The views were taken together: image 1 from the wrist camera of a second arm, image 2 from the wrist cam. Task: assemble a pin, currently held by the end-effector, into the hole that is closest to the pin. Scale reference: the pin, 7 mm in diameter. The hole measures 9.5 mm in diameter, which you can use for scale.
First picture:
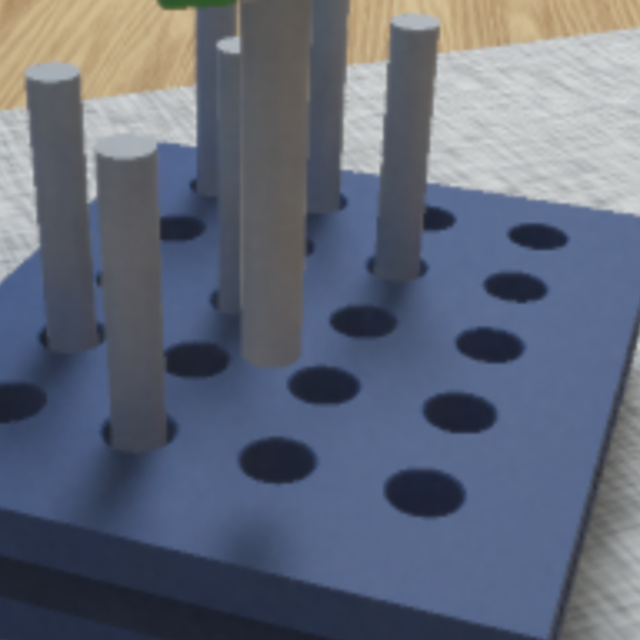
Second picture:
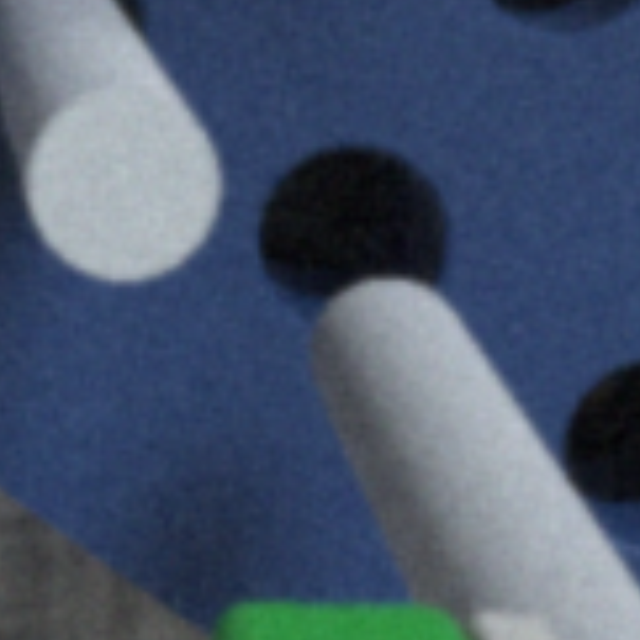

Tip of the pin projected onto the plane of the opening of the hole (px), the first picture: (269, 467)
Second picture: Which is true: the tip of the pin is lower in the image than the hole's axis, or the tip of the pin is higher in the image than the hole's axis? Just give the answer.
Lower
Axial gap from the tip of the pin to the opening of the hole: 16.6 mm
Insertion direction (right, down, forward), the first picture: [-0.01, 0.83, 0.56]
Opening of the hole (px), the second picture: (352, 243)
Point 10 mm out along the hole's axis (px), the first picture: (279, 391)
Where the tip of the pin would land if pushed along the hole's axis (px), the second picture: (324, 269)
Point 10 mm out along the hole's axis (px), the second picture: (391, 291)
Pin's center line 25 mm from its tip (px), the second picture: (514, 581)
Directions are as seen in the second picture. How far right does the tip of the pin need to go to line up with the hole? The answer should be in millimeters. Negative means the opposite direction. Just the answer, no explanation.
1.4
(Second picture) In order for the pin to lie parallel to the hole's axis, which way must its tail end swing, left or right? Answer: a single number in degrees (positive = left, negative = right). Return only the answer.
-1.0
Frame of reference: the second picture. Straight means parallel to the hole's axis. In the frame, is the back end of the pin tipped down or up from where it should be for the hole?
down
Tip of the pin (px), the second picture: (388, 357)
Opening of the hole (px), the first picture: (277, 460)
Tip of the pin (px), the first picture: (271, 351)
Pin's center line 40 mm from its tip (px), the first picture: (275, 10)
